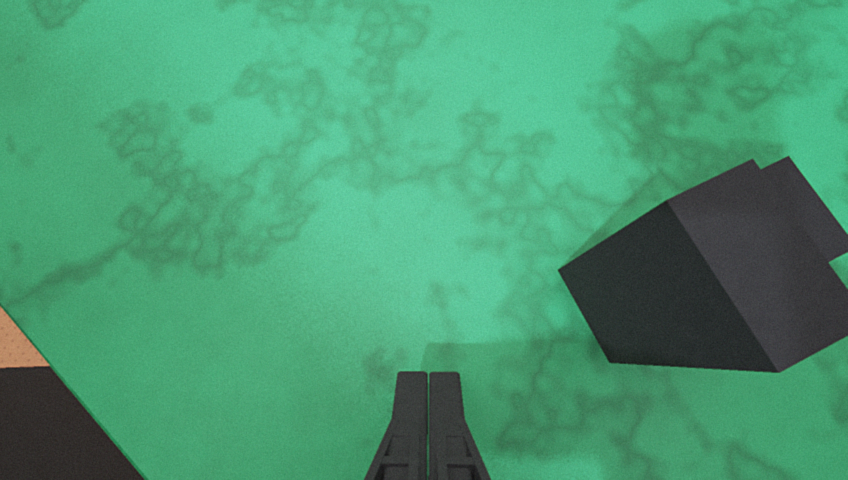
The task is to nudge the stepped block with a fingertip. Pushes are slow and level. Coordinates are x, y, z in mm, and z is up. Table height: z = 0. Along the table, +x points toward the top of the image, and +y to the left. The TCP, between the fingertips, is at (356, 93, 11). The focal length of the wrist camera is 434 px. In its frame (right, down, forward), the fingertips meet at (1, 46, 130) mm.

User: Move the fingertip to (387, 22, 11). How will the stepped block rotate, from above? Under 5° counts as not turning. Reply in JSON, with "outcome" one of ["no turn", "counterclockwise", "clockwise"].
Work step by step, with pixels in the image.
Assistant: The push goes from (428, 394) to (650, 288).
In the image, it goes mostly right.
The center of mass is at (691, 267). Projected to the push's height, it's at (668, 275).
The push's line passes through the center of mass.
Pushing right, through the center of mass, slides it with almost no turn.
Answer: {"outcome": "no turn"}
